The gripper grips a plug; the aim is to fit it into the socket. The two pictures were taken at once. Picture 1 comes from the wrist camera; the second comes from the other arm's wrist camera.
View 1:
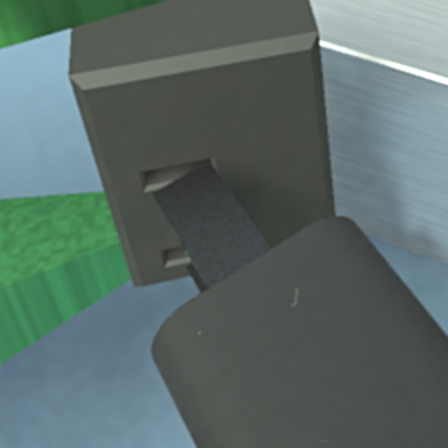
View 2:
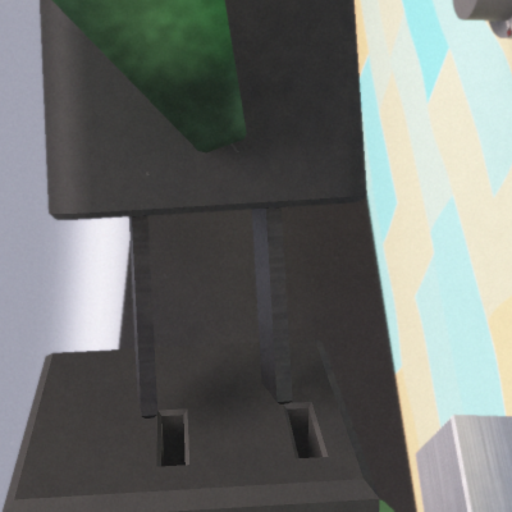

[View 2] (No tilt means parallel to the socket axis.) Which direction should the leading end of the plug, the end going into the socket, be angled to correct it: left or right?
left
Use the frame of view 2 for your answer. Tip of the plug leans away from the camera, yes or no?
No
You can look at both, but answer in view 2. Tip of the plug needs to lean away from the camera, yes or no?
Yes
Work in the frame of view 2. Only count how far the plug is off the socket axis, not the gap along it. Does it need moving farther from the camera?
No.
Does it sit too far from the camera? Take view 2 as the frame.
Yes.
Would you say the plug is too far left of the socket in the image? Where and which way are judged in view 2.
Yes
